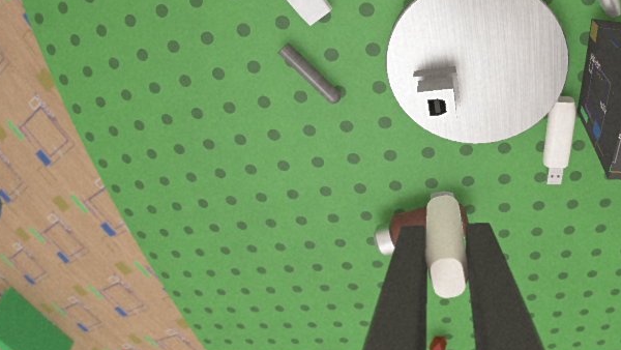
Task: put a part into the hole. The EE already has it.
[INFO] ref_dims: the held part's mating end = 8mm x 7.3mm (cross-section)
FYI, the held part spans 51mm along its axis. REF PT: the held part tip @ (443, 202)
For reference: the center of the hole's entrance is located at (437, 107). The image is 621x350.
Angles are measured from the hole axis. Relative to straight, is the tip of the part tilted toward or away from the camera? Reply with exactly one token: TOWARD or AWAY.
AWAY

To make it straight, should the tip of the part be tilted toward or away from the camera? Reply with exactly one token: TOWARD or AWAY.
TOWARD

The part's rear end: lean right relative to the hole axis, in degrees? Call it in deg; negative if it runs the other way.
1

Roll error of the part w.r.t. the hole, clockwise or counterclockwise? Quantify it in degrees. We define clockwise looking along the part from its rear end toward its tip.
counterclockwise, 3°

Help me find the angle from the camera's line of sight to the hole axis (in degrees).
27°

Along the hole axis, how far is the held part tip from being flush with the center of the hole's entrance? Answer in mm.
67.7 mm

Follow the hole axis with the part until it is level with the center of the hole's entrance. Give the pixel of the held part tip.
(442, 108)
